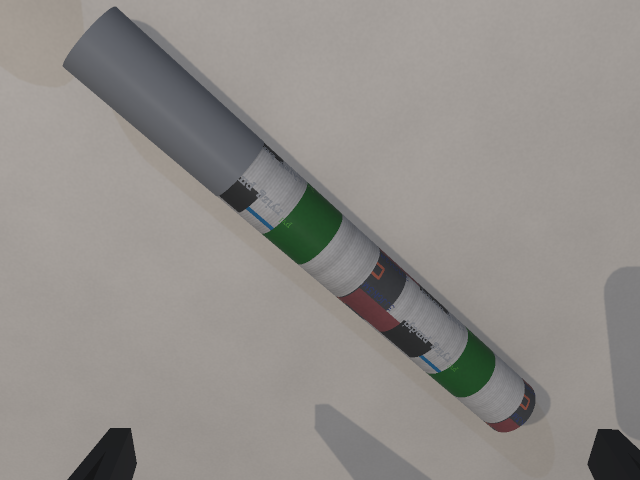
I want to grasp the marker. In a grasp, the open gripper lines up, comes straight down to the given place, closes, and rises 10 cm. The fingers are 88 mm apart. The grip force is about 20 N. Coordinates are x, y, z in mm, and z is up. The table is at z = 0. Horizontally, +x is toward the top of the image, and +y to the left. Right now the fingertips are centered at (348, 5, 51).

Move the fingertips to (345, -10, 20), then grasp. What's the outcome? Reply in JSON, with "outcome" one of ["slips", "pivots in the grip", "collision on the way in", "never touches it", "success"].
{"outcome": "never touches it"}

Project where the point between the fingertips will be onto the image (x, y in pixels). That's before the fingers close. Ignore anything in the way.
(417, 354)
